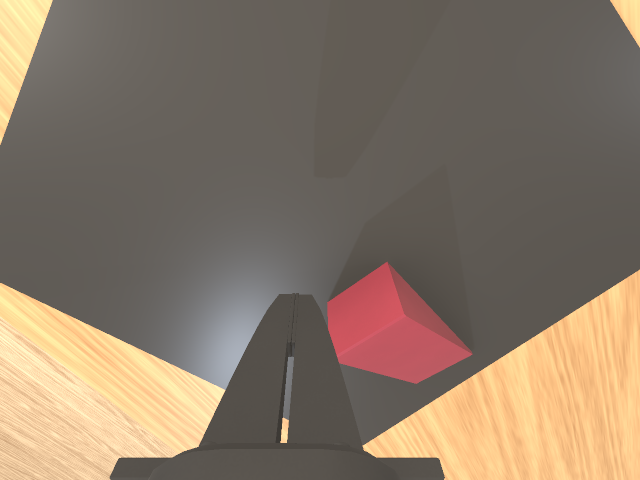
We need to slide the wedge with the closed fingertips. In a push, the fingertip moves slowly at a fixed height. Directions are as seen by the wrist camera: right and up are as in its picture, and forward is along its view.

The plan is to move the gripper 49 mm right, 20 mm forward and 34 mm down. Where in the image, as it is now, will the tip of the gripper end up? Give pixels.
(383, 353)

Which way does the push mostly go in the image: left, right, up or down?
right

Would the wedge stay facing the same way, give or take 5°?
Yes

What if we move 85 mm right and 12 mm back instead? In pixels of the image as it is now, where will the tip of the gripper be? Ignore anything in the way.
(471, 304)

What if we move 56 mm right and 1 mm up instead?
(404, 297)

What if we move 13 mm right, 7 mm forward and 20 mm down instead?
(321, 334)

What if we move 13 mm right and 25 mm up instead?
(321, 251)
